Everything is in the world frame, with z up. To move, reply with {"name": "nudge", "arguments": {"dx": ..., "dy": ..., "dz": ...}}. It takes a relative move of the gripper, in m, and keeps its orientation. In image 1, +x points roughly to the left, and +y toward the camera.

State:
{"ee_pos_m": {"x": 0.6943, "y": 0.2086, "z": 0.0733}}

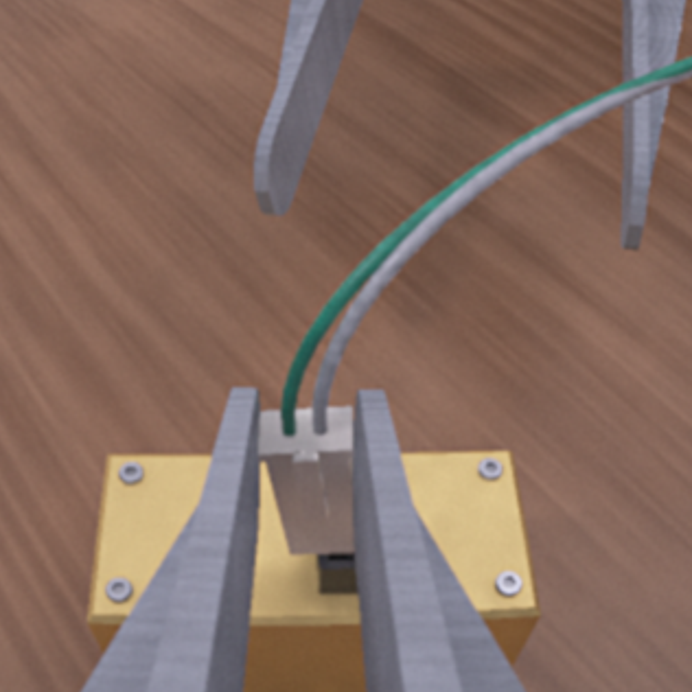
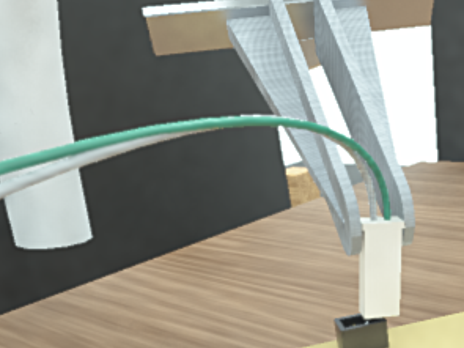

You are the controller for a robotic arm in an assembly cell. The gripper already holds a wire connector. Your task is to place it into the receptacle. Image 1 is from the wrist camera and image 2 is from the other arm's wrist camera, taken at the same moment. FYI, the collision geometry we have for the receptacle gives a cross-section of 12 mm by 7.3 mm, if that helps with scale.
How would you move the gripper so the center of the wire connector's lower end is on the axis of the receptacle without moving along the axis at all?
{"name": "nudge", "arguments": {"dx": -0.0064, "dy": 0.0006, "dz": 0.0000}}
